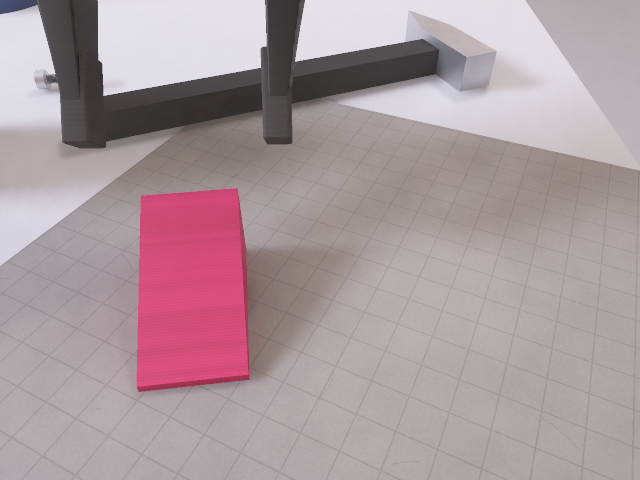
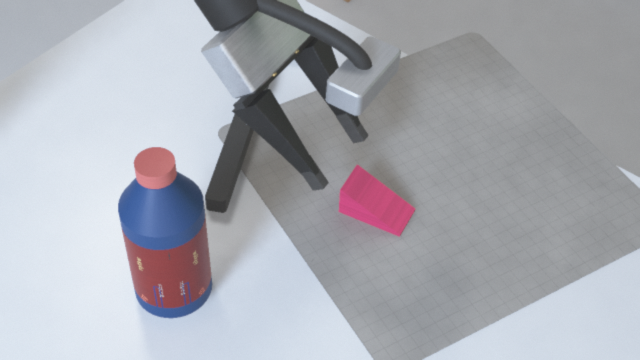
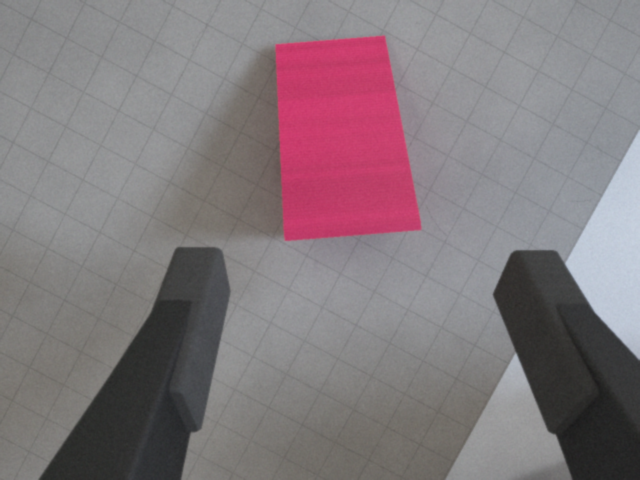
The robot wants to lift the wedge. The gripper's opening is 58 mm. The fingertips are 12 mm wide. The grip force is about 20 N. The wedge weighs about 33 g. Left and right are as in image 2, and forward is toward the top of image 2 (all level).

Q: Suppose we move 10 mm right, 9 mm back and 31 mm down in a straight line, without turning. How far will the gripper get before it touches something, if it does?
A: All the way
